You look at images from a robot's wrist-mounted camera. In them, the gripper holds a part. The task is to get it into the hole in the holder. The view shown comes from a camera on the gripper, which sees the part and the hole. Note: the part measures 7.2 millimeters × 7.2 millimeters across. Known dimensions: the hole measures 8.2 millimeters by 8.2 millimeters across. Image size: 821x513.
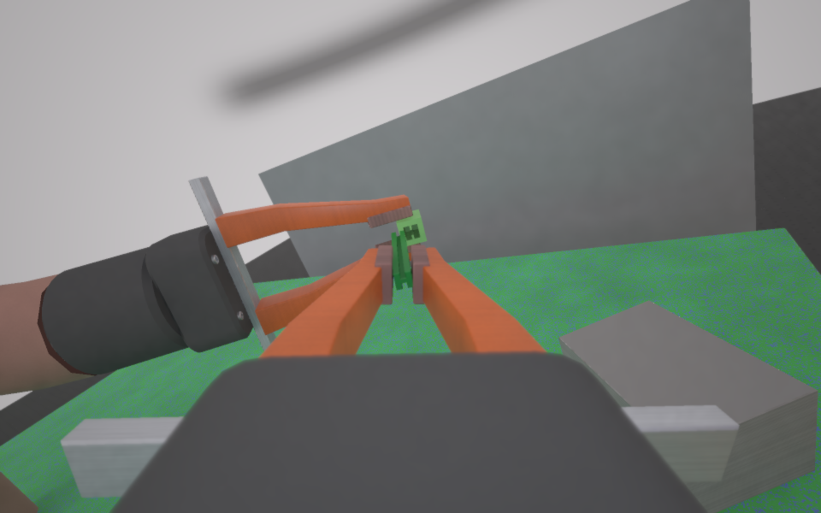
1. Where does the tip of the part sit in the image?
(398, 237)
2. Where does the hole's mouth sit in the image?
(411, 232)
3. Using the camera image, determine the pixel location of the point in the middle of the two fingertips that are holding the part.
(402, 263)
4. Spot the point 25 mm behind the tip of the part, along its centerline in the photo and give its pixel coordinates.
(400, 251)
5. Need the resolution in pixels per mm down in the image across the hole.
1.7
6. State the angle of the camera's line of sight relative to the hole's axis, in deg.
15 deg
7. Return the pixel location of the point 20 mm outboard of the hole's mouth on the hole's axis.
(413, 242)
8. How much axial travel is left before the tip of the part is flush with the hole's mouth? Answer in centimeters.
Unclear from nearly end-on: roughly 0.00 to 1.40 cm. A side view would settle it.
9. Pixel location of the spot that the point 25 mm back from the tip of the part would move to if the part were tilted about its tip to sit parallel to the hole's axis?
(399, 251)
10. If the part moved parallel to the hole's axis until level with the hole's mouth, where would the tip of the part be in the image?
(398, 235)
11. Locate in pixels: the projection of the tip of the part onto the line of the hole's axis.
(412, 234)
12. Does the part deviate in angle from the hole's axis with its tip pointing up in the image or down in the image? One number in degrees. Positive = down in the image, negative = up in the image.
-1
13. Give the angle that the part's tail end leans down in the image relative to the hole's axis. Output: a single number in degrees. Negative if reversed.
1
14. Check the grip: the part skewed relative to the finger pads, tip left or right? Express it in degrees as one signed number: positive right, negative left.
-2
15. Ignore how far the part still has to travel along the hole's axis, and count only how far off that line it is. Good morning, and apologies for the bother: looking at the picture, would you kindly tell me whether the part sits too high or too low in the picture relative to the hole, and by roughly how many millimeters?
Too low, by 1.5 mm
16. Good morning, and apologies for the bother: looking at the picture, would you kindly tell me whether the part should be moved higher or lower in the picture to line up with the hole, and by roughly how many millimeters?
Higher, by 1.5 mm
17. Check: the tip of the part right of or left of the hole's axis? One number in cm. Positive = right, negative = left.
-0.74
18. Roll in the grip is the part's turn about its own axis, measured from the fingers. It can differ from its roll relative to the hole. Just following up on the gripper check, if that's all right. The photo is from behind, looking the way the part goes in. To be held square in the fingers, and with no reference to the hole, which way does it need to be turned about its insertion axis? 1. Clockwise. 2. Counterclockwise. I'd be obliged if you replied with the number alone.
1
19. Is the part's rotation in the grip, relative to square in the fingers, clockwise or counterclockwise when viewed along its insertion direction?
Counterclockwise
